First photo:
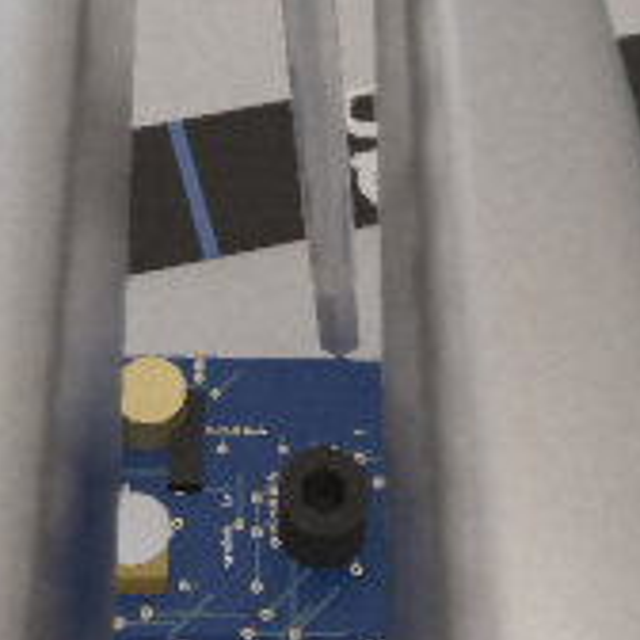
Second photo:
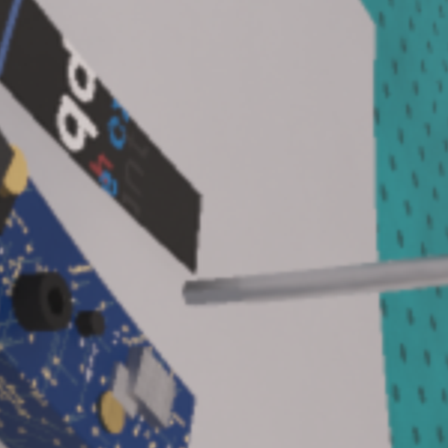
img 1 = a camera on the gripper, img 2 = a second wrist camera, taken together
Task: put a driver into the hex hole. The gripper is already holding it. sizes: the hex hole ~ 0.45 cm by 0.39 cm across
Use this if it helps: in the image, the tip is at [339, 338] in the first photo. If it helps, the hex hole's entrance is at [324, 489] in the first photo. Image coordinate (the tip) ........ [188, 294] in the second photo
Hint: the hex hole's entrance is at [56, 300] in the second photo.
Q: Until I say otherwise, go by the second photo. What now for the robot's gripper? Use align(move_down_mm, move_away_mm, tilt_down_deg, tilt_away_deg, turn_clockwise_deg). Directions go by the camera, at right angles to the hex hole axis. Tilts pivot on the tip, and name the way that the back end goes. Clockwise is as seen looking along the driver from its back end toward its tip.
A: align(-0.6, 0.6, -1, 9, 0)
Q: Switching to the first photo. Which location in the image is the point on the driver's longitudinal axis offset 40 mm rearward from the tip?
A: [312, 43]
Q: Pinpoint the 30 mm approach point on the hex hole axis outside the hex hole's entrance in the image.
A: [344, 274]
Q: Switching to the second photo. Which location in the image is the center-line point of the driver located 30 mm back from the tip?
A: [379, 277]
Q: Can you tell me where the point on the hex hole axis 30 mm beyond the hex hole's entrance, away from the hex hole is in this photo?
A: [234, 284]
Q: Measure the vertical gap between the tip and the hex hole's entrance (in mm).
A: 23.0 mm
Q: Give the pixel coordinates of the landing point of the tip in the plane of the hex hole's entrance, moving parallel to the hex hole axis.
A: [55, 305]
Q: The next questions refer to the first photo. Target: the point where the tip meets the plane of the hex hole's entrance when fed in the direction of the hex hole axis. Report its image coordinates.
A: [324, 499]
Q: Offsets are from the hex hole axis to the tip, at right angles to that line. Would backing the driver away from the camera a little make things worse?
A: No
